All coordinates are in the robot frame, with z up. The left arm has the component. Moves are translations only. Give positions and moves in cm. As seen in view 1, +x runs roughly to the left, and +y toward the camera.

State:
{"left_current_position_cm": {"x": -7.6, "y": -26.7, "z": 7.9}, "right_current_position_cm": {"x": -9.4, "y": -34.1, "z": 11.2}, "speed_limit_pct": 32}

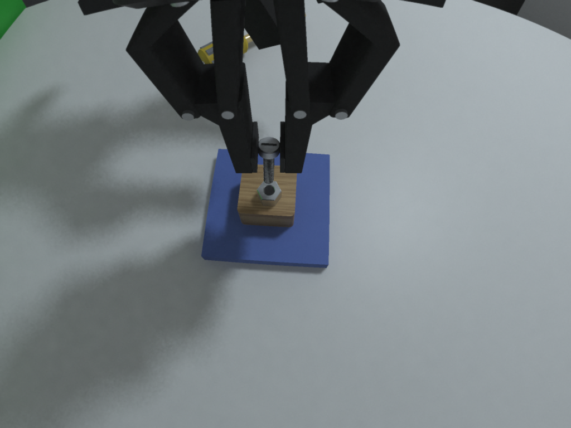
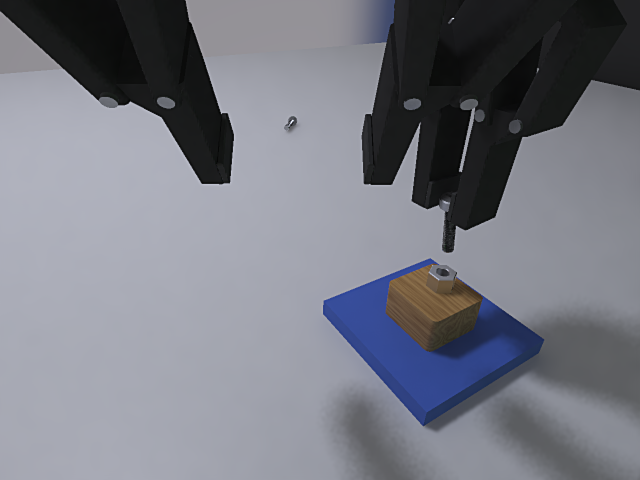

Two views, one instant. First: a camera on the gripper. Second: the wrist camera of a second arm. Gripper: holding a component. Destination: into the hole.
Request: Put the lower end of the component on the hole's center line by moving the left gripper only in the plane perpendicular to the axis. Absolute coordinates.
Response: {"x": -7.6, "y": -26.7, "z": 7.9}
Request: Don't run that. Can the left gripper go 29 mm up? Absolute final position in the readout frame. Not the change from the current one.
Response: {"x": -7.6, "y": -26.7, "z": 10.8}
